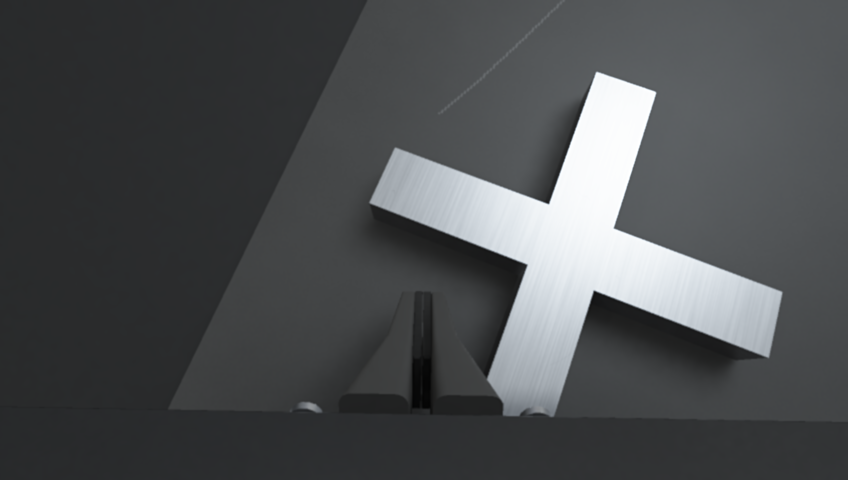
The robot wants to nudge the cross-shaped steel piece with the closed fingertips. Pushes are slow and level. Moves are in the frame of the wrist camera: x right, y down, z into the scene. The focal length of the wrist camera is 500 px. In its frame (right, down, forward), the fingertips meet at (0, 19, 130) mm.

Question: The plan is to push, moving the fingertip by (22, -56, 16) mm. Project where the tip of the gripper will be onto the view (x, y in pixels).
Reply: (498, 115)

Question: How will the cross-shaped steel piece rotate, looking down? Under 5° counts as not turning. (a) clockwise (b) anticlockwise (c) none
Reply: a

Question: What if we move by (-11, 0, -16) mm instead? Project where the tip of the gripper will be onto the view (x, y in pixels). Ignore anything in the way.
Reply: (372, 325)
